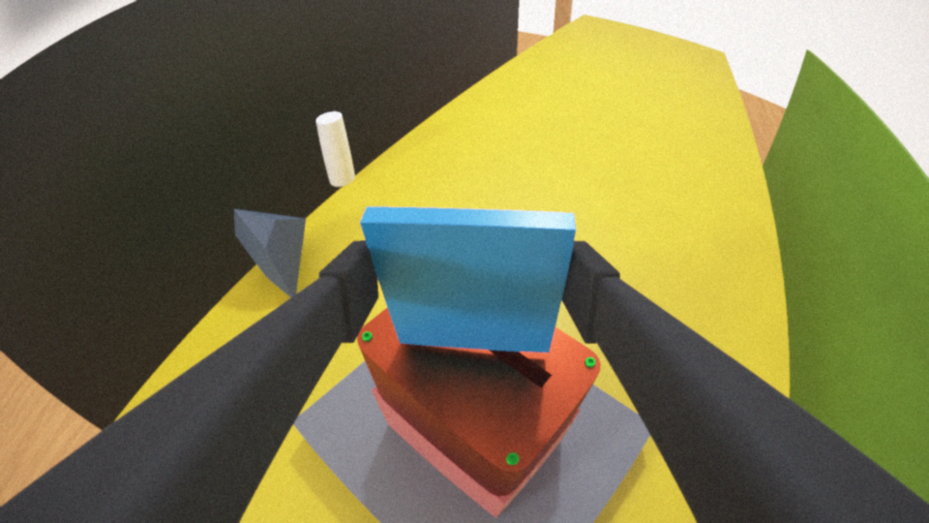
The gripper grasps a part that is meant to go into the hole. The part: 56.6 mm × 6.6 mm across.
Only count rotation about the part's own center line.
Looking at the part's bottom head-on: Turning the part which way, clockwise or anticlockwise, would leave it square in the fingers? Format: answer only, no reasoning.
clockwise
